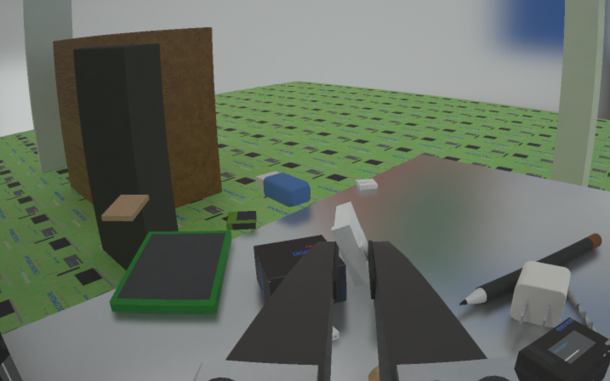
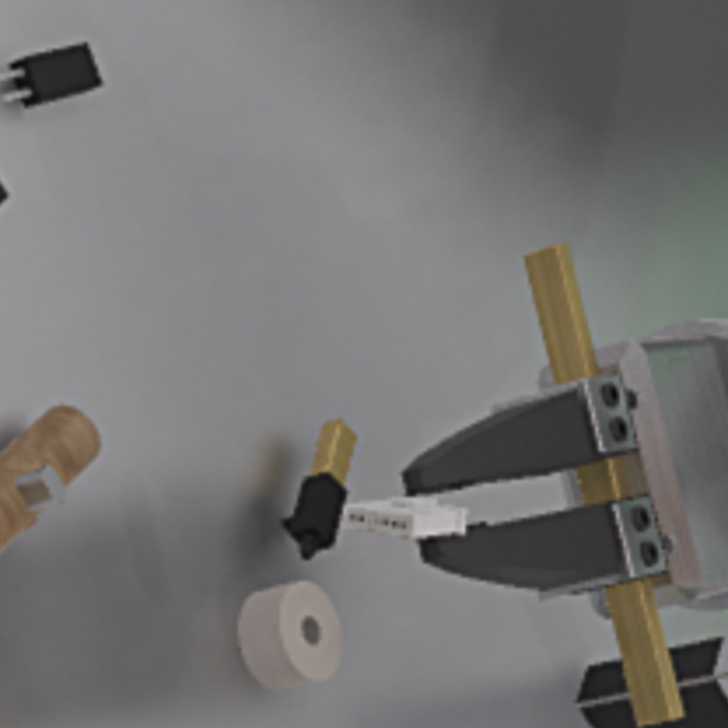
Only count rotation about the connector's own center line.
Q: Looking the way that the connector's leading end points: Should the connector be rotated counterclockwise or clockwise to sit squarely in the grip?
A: clockwise
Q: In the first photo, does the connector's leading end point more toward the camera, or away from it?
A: away
